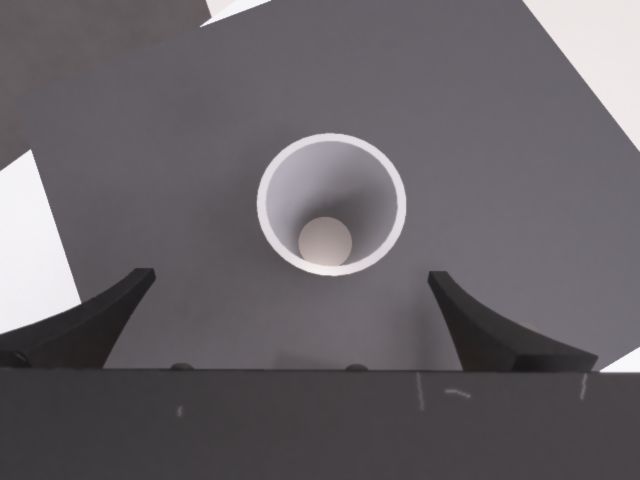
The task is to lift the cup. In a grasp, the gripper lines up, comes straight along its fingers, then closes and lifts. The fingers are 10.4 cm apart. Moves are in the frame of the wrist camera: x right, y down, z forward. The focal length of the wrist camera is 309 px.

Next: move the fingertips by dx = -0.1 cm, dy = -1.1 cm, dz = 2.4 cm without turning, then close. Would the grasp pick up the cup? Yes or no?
No
